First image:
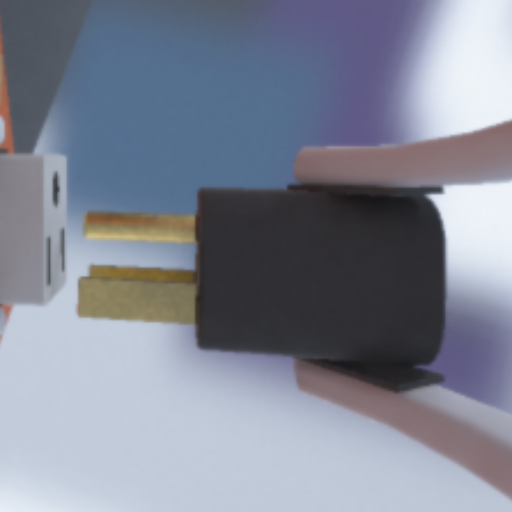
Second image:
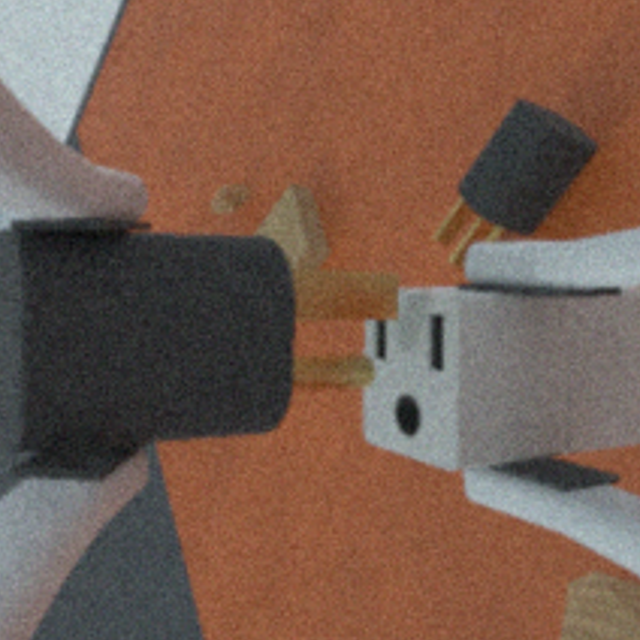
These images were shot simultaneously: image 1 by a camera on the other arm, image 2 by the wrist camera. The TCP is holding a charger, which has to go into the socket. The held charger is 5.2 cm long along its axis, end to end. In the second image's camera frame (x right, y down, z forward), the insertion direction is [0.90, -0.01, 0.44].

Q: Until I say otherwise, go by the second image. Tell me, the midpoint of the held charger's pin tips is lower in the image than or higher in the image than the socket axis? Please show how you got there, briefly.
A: Tip at [369, 329], socket at [407, 374]
Gap along the axis ≈ 4.2 mm
Pushed straight in, it lands at [392, 328]
Its miss has a component of 46.8 px toward the top of the picture
Scale that way ≈ 7.03 px/mm
Offset = 46.8 / 7.03 = 6.7 mm
So: Higher

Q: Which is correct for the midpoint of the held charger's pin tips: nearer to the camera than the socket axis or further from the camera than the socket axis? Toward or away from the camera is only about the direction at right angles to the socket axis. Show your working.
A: The second image: tip at [369, 329], socket at [407, 374]
The first image: tip at [84, 259], socket at [56, 224]
Let g be the gap along the axis, d the offset away from the second image's camera, and s the offset downward in the second image
s ≈ -6.7 mm
In the second image it looks 4.7 mm out along the axis: 0.79 g + 0.61 d + 0.02 s = 4.7
In the first image it looks 4.8 mm out along the axis: 0.98 g + 0.18 d - 0.04 s = 4.8
Solving: g = 4.2 mm, d = 2.5 mm
So: Further
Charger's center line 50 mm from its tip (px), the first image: [401, 274]
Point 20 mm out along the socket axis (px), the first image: [178, 226]
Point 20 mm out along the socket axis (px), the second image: [285, 384]
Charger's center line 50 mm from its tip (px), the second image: [19, 337]
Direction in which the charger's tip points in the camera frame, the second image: [0.90, 0.01, 0.44]
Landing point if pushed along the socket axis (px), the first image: [59, 258]

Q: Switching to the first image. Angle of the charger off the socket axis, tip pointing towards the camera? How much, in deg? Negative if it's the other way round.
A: 0

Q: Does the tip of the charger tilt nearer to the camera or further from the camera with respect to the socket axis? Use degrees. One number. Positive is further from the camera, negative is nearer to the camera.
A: 0
